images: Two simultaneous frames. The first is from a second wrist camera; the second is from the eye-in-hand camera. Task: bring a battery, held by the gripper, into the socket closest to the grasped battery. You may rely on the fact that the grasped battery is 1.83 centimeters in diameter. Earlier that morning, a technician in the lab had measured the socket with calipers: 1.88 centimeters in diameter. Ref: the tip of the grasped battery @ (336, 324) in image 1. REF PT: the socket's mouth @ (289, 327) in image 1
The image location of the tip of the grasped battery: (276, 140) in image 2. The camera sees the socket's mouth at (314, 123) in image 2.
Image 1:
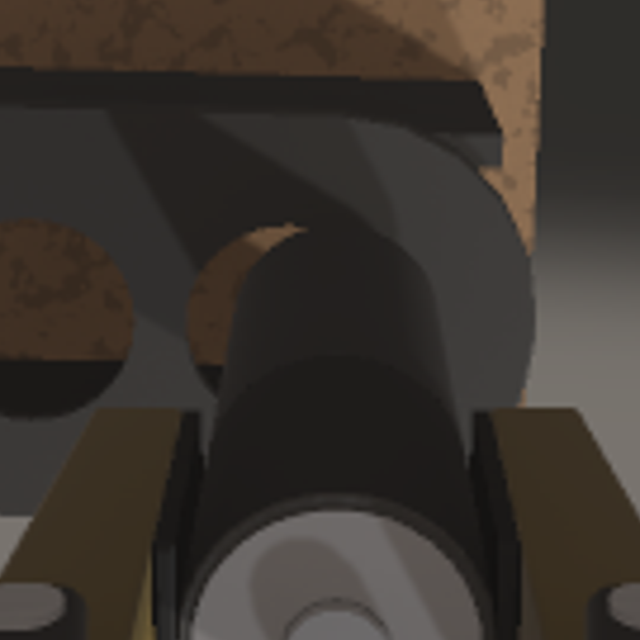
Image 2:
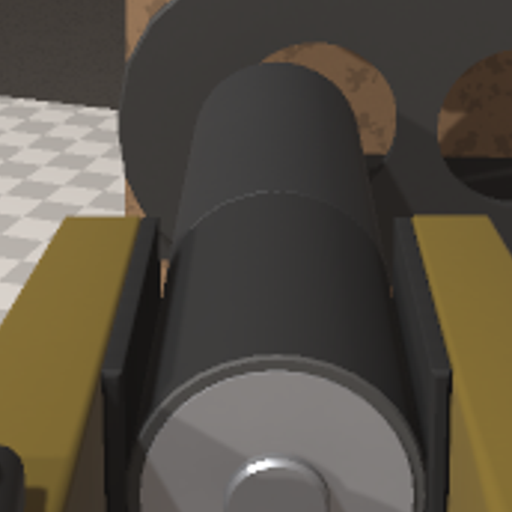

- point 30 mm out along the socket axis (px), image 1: (279, 441)
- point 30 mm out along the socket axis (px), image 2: (324, 230)
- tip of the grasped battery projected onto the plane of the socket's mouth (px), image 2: (276, 132)
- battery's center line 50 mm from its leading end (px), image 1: (336, 545)
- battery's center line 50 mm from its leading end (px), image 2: (276, 370)
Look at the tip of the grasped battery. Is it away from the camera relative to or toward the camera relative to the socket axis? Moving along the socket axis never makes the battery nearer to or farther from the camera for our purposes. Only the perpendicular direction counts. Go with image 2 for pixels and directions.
away
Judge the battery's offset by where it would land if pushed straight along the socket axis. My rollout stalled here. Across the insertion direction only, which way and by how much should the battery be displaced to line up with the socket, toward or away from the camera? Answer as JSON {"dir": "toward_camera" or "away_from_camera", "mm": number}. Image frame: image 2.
{"dir": "toward_camera", "mm": 0.9}
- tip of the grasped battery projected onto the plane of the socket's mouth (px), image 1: (336, 315)
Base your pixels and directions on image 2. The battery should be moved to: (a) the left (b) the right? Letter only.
b
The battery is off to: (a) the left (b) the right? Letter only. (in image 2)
a
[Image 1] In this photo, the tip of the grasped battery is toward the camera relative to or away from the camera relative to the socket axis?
toward
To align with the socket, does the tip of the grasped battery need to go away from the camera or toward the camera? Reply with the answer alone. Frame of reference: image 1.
away
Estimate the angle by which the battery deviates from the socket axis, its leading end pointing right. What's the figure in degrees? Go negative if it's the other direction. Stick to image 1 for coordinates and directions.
0.0
